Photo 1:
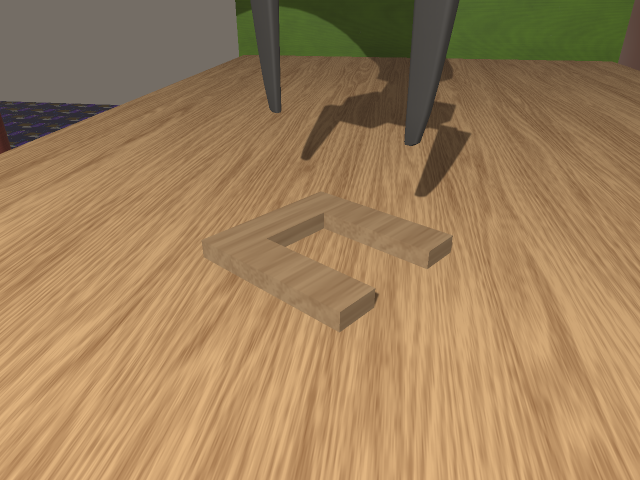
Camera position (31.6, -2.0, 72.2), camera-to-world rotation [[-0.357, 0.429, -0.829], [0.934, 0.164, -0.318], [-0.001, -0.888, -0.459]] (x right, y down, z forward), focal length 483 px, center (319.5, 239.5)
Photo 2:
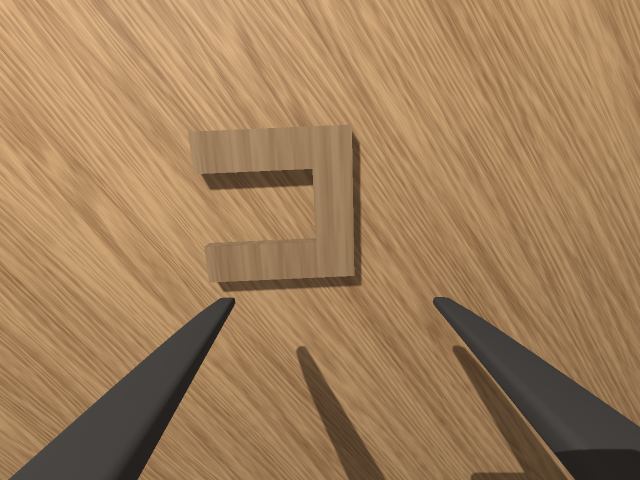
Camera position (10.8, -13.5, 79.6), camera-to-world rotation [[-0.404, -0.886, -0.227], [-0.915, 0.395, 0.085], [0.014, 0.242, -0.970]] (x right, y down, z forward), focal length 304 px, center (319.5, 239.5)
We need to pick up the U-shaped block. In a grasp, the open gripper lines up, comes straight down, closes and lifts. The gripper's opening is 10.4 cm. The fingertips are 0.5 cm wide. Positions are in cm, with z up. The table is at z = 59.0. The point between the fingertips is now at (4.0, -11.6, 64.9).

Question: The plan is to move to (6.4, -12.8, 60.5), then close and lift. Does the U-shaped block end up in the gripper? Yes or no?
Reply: No

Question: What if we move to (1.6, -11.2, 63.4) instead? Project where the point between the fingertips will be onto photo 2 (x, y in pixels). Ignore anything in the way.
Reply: (343, 325)

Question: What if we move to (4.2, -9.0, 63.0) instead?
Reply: (292, 300)

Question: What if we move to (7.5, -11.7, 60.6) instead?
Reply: (311, 224)

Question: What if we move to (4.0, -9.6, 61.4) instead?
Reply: (303, 289)

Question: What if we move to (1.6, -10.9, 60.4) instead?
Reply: (335, 304)

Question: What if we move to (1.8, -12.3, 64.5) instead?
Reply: (362, 326)
